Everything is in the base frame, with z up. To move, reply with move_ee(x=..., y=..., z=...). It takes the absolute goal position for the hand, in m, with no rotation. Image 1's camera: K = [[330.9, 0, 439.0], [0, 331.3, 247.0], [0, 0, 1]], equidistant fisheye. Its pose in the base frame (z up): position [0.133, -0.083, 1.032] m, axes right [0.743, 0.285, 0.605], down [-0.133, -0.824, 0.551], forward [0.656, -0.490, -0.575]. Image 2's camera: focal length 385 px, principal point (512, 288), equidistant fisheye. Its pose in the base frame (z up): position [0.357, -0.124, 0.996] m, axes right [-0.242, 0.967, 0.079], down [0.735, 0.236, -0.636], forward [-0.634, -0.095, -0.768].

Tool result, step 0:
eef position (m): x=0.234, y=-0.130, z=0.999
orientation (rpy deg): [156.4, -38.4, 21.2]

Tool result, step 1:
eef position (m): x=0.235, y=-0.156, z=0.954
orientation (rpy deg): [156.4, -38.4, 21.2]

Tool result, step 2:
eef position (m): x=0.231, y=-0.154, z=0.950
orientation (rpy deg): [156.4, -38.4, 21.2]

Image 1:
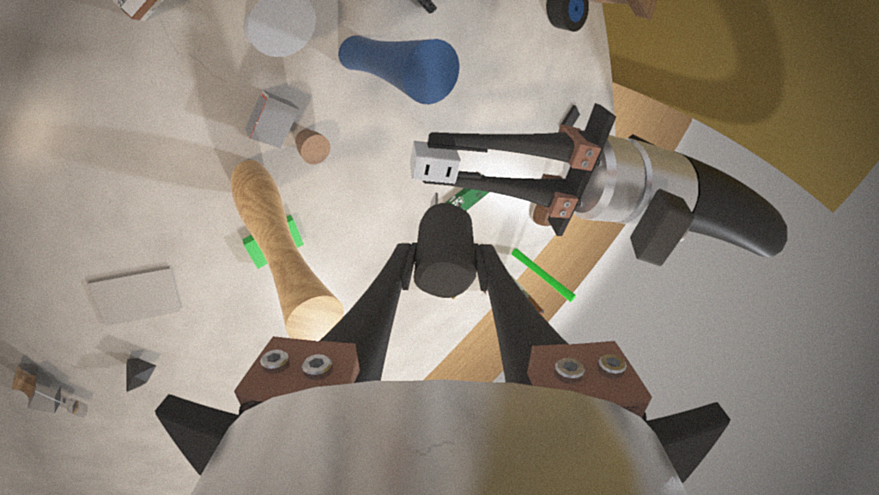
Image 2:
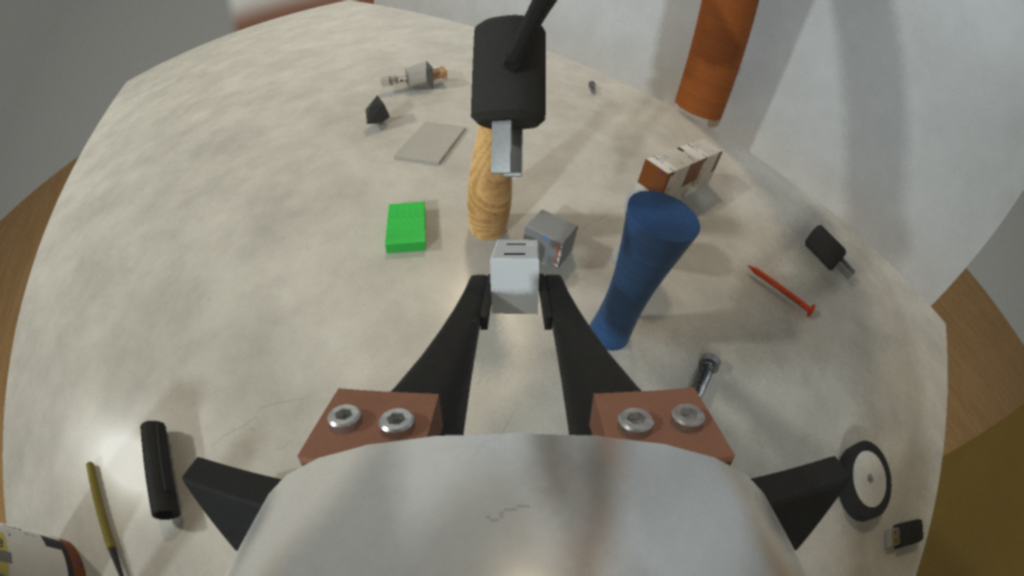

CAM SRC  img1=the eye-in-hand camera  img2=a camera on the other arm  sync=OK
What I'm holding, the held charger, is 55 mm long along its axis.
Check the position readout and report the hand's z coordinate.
0.950

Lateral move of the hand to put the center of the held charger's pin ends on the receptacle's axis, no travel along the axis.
move_ee(x=0.230, y=-0.152, z=0.950)
